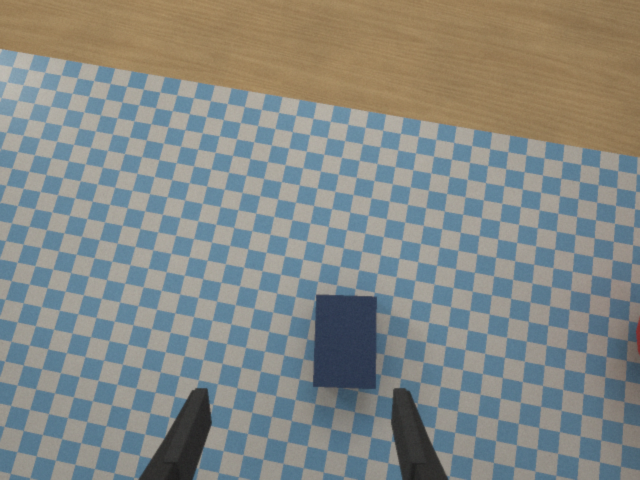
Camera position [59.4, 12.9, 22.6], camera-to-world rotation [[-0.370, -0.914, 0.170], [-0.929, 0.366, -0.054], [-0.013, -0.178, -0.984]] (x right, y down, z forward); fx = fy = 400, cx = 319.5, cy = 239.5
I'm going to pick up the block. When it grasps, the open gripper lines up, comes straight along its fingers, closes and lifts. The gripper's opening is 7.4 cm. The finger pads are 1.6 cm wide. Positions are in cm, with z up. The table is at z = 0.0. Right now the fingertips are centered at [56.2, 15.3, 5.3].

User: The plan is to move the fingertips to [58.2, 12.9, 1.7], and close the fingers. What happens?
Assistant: It's held firmly, and lifts cleanly.

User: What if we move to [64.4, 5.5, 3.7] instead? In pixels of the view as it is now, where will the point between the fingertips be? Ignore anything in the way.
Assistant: [426, 160]

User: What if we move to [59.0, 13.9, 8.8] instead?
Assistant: [301, 332]

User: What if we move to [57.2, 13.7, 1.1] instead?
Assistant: [327, 357]

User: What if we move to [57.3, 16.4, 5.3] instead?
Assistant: [266, 390]
